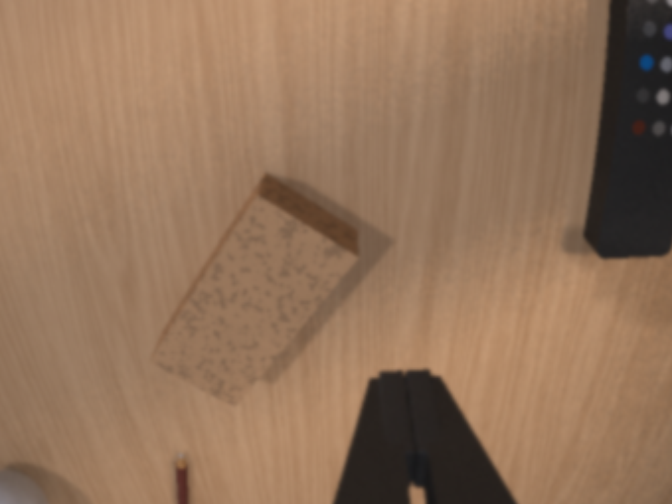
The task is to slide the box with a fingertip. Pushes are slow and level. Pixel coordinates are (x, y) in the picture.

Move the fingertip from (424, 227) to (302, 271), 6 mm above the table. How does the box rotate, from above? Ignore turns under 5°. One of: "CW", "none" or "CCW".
CCW
